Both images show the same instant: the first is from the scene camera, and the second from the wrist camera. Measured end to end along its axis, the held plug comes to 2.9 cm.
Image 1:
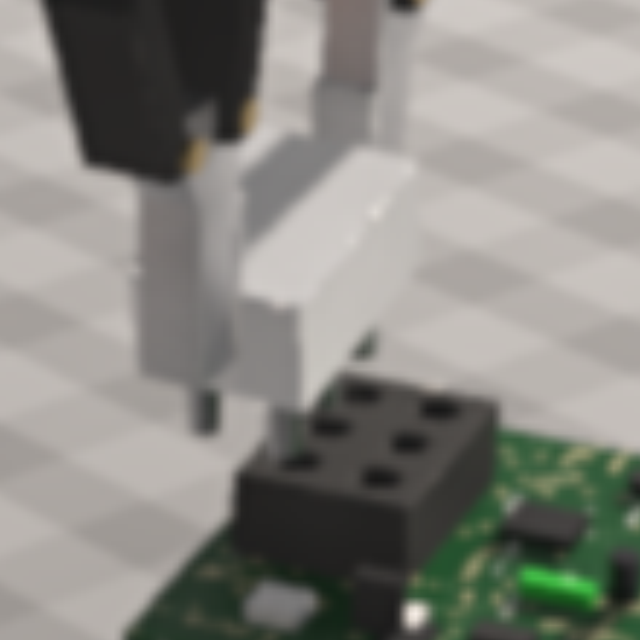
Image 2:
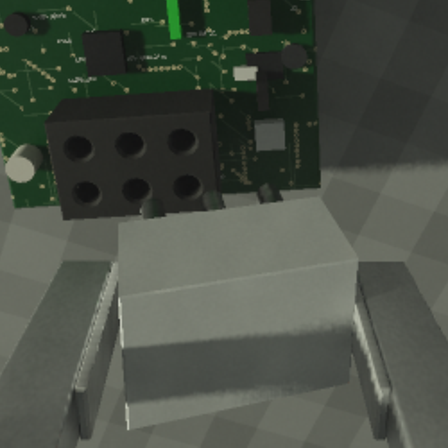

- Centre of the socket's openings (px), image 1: x=368, y=434
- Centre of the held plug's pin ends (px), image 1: x=283, y=388
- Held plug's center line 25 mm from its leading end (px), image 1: x=276, y=239
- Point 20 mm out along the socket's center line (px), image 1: x=374, y=305
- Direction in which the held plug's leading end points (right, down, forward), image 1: [0.11, 0.78, 0.61]
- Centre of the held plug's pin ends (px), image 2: x=211, y=225
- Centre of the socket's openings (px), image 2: x=134, y=168
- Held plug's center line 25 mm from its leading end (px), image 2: x=238, y=322
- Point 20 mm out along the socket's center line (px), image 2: x=115, y=225
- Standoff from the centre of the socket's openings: 0.0137 m
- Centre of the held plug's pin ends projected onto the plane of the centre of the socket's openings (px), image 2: x=214, y=186
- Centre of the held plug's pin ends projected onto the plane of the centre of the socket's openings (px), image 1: x=279, y=478
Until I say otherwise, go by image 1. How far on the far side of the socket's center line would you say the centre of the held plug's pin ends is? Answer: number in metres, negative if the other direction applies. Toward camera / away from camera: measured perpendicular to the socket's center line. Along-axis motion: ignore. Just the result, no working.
-0.0149
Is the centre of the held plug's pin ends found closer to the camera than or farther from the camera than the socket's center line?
Closer
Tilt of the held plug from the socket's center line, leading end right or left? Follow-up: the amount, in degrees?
Right, 4 deg
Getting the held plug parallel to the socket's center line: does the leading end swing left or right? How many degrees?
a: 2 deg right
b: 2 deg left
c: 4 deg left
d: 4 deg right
c
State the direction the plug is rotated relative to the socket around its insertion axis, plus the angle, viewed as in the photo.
clockwise, 4°
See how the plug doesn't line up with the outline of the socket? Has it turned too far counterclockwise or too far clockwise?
clockwise
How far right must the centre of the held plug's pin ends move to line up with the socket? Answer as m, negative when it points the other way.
+0.0120
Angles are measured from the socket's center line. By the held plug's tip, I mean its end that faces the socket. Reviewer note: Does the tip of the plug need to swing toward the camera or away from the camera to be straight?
The tip needs to swing 12° toward the camera.
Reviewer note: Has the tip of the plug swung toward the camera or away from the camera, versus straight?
The tip has swung 12° away from the camera.
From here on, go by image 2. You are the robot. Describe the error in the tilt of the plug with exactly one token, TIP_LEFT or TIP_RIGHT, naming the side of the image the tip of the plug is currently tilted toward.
TIP_LEFT
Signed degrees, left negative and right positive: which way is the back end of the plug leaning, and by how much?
+12°
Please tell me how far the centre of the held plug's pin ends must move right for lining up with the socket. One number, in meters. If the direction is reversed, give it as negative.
-0.0191
